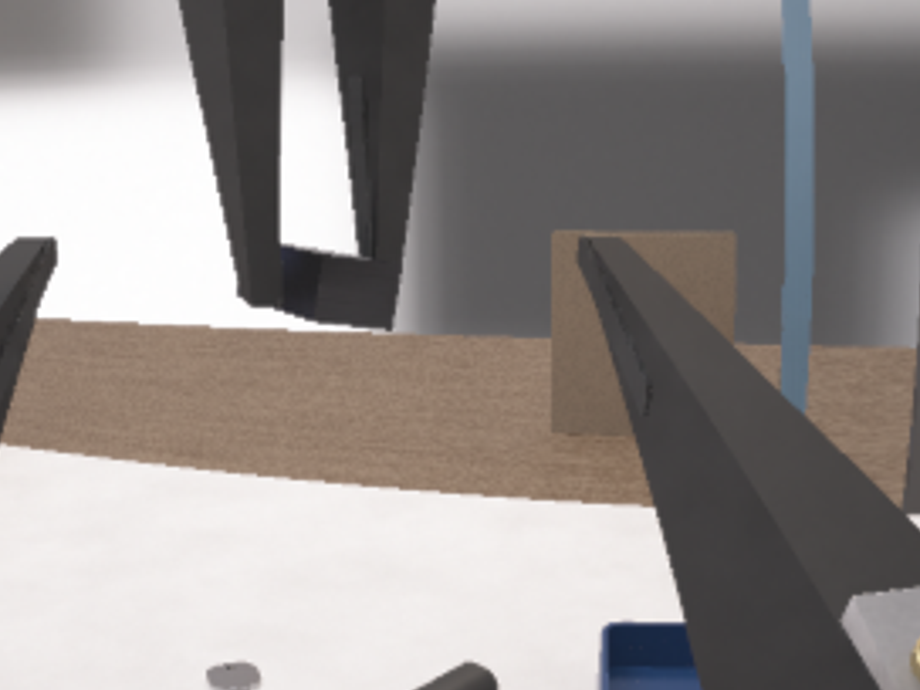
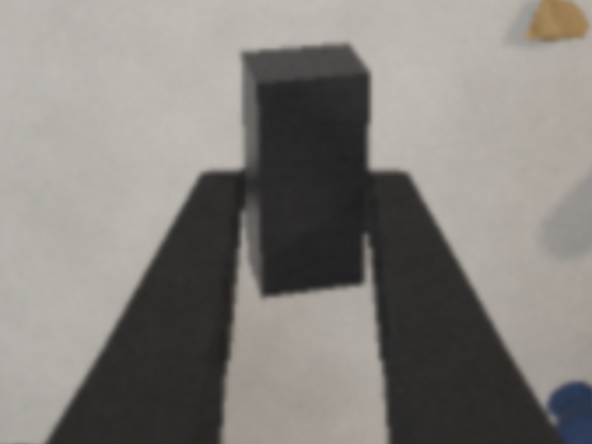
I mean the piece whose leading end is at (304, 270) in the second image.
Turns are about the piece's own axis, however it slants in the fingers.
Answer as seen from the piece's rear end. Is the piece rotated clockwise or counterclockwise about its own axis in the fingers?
Counterclockwise
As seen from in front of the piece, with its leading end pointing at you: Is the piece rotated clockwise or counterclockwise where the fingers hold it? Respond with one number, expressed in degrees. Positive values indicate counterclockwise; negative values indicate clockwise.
-13
